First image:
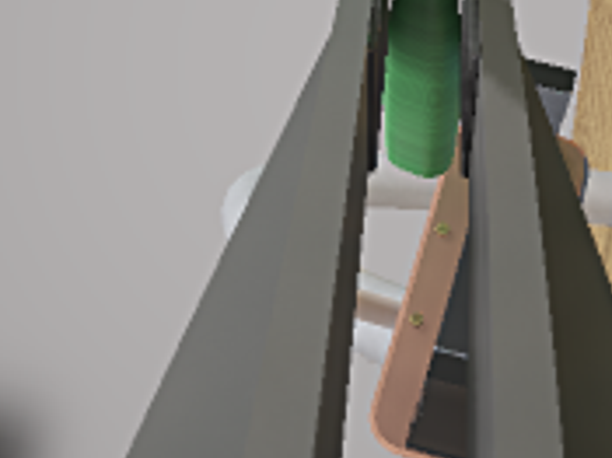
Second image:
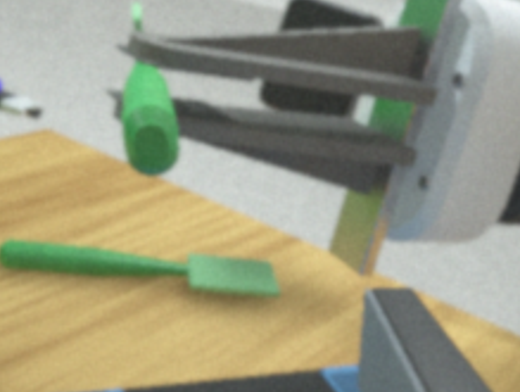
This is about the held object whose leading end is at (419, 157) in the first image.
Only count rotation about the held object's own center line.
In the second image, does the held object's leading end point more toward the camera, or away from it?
Toward
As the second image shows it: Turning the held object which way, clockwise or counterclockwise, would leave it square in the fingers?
Clockwise
